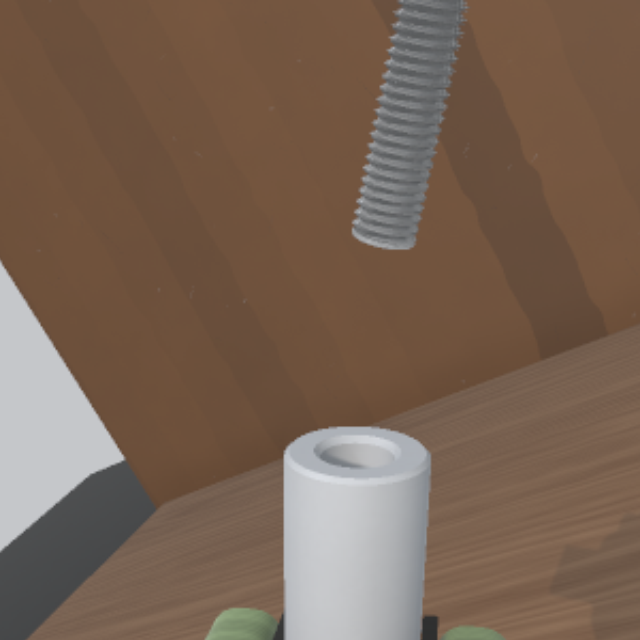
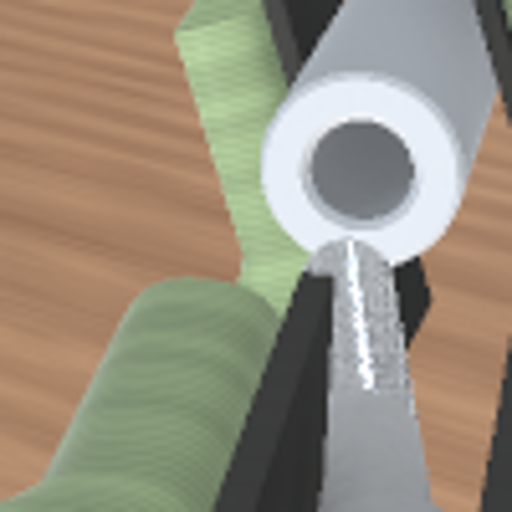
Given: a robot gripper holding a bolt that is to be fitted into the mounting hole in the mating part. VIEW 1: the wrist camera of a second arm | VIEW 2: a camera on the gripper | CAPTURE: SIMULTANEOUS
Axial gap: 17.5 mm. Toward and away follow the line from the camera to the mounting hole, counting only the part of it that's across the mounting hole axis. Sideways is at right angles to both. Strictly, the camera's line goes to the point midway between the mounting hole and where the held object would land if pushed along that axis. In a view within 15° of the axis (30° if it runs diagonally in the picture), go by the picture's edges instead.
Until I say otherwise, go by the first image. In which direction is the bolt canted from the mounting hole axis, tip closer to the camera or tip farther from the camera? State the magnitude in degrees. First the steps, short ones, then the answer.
If it were straight, the bolt would be seen about 79° from end-on
It's seen about 74° from end-on
Its tail end leans 79 - 74 = 5° closer to the camera, so its tip points farther from the camera
Answer: 5° farther
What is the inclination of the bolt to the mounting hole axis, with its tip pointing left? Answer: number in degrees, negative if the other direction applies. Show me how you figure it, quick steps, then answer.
Tip at (382, 239)
10 mm back along its center line: (412, 100)
If it were straight, that would be at (388, 96)
The difference has a component of 24.3 px right
At about 14.24 px/mm, that's 24.3 / 14.24 = 1.7 mm
Its tail end leans asin(1.7 / 10) = 10° that way, so its tip points left
Answer: 10
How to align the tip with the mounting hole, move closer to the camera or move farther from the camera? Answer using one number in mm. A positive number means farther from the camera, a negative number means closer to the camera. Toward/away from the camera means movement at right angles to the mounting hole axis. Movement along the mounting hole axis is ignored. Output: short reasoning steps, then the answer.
The first image: tip at (382, 239), mounting hole at (357, 450)
The second image: tip at (346, 281), mounting hole at (360, 172)
Let g be the gap along the axis, d the offset away from the first image's camera, and s the offset to the right in the first image
s ≈ 1.4 mm
In the first image it looks 15.8 mm out along the axis: 0.93 g + 0.38 d = 15.8
In the second image it looks 5.5 mm out along the axis: 0.33 g - 0.65 d - 0.68 s = 5.5
Solving: g = 17.4 mm, d = -1.1 mm
Answer: 1.1
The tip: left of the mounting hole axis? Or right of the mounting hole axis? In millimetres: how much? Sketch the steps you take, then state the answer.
Tip at (382, 239), mounting hole at (357, 450)
Gap along the axis ≈ 17.5 mm
Pushed straight in, it lands at (375, 456)
Its miss has a component of 17.6 px right
Scale that way ≈ 12.19 px/mm
Offset = 17.6 / 12.19 = 1.4 mm
Answer: 1.4 mm right
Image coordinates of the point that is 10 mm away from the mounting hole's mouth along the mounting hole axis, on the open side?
(360, 332)
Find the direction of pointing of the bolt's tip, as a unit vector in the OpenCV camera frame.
[-0.18, 0.85, 0.50]
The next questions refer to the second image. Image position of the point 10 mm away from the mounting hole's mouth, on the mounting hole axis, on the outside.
(335, 227)
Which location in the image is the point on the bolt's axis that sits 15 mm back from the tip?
(360, 394)
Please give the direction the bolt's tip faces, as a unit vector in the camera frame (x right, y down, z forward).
[-0.03, -0.29, 0.96]
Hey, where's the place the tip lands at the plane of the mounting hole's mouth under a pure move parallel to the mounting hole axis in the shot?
(389, 179)
